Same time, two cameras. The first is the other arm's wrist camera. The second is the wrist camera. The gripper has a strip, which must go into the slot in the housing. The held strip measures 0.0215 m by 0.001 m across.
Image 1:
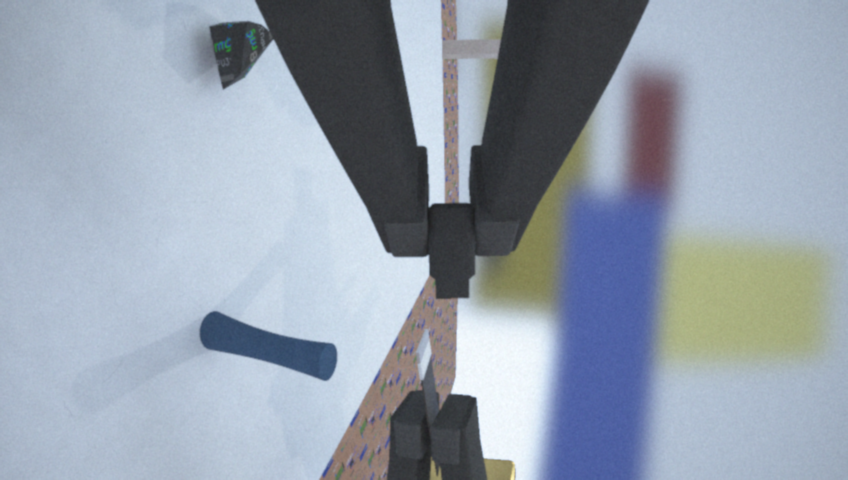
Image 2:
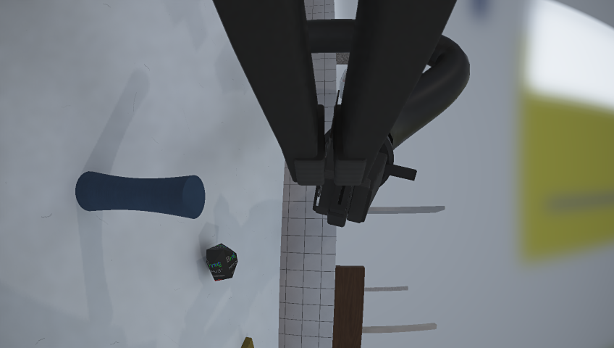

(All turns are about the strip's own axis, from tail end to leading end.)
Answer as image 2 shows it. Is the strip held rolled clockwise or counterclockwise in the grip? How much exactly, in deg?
9° clockwise

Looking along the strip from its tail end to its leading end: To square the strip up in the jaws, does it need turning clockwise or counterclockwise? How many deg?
9° counterclockwise

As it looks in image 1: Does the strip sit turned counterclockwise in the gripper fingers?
Yes
